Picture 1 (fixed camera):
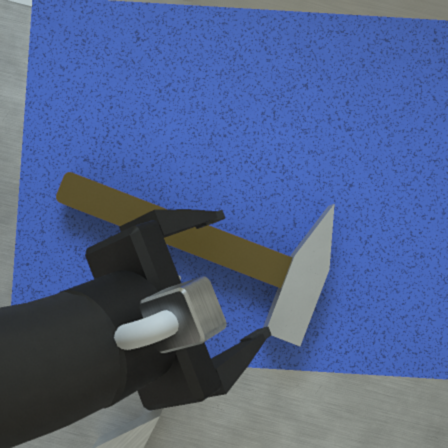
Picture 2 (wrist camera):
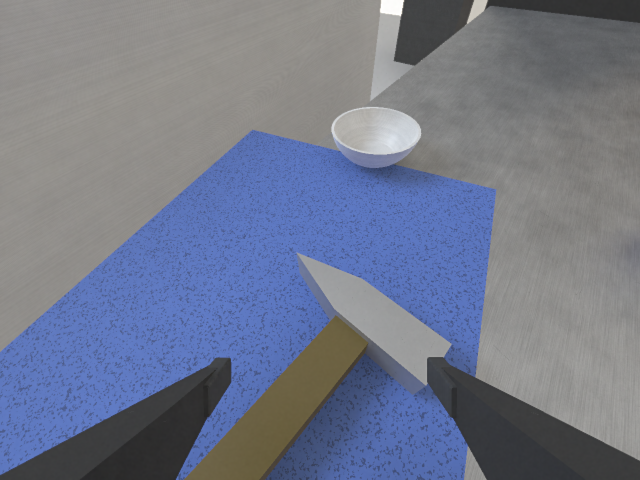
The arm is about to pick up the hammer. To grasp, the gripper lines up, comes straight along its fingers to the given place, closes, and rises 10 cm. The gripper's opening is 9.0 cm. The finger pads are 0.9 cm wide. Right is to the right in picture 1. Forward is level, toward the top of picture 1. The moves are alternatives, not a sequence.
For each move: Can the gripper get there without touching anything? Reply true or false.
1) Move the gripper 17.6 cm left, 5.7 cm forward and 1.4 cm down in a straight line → true
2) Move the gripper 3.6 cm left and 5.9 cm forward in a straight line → true
